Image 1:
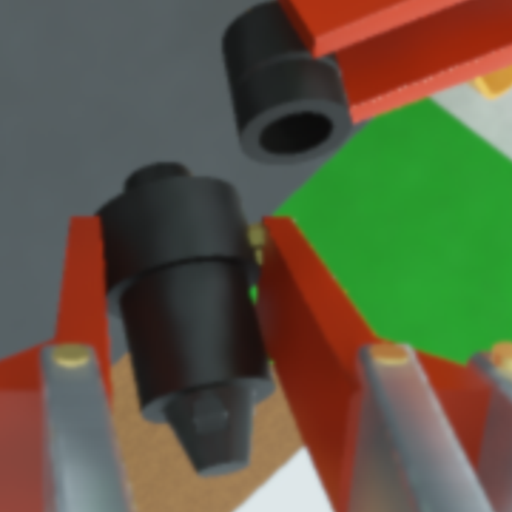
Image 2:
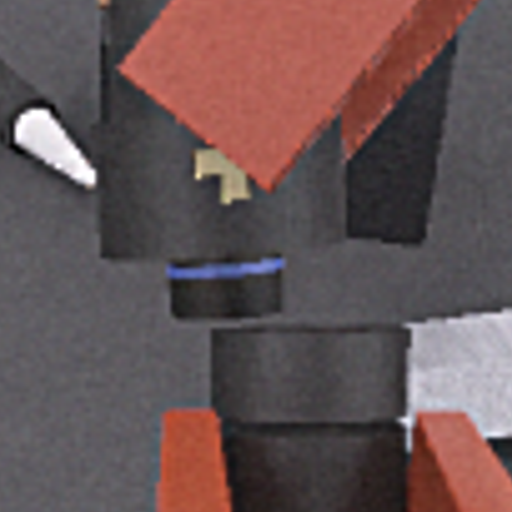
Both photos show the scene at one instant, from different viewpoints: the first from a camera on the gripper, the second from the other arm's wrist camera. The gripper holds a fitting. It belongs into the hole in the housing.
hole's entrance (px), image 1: (295, 134)
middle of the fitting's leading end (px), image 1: (156, 179)
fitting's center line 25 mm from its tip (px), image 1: (184, 300)
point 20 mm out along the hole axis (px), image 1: (317, 230)
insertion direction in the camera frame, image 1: [-0.09, -0.88, 0.46]
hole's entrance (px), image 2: (309, 328)
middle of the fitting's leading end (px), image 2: (228, 314)
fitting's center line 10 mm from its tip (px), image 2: (222, 228)
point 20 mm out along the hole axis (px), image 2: (309, 130)
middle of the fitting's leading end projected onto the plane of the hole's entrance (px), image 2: (228, 320)
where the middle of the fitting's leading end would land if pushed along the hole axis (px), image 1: (156, 176)
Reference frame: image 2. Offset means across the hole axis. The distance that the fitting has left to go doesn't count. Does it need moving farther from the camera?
No.
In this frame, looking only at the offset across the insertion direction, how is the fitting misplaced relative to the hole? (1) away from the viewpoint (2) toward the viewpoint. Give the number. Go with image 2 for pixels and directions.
1
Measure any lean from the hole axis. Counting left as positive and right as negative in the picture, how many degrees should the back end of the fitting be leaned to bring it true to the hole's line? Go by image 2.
-3°
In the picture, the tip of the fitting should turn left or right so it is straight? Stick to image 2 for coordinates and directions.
left
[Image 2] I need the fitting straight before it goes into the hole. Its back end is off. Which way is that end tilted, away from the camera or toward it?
Toward the camera.
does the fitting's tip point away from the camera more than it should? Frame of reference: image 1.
no
